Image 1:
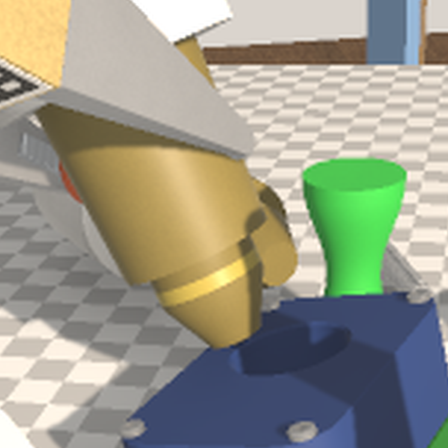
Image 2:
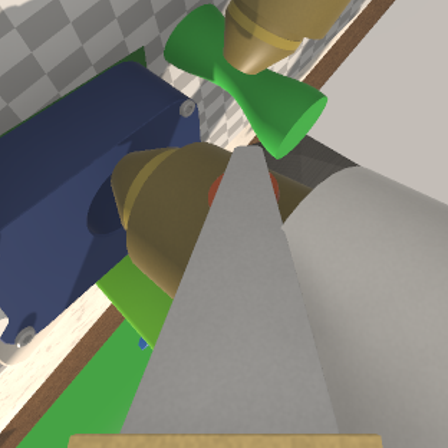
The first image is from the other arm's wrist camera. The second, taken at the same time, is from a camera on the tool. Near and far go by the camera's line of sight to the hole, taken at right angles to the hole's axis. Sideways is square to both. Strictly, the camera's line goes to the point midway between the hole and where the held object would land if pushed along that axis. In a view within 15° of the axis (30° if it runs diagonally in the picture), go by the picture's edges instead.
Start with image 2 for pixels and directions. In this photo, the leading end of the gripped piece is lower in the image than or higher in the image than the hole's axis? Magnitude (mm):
higher, 5.0 mm
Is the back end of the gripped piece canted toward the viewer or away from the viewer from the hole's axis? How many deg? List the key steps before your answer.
If it were straight, the gripped piece would be seen about 58° from end-on
It's seen about 47° from end-on
Its back end leans 58 - 47 = 11° toward the viewer, so its tip points away from the viewer
Answer: toward, 11°
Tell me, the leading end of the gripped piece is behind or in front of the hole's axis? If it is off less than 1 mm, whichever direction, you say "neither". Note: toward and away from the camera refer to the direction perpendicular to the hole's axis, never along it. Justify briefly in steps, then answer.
Image 2: tip at x=129, y=172, hole at x=127, y=195
Image 1: tip at x=236, y=336, hole at x=289, y=347
Let g be the gap along the axis, d the offset away from image 2's camera, and s the offset downward in image 2
s ≈ -5.0 mm
In image 2 it looks -3.7 mm out along the axis: 0.86 g + 0.52 d + 0.01 s = -3.7
In image 1 it looks -11.6 mm across the axis (right is positive): 0.99 d - 0.17 s = -11.6
Solving: g = 3.4 mm, d = -12.6 mm
Answer: in front
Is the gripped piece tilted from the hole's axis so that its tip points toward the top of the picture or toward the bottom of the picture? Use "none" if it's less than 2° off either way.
down
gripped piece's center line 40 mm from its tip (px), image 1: x=164, y=181
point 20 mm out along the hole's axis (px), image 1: x=269, y=267
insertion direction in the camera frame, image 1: [0.26, 0.90, 0.35]
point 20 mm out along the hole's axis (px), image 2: x=172, y=234
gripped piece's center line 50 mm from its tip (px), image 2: x=260, y=257
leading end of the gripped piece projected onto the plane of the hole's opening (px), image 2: x=122, y=166
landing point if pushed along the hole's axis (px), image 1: x=239, y=349
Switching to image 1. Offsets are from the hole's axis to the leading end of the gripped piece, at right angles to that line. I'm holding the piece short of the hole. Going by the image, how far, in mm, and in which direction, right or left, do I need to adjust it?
11.4 mm, right
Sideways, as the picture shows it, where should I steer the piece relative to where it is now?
Further right
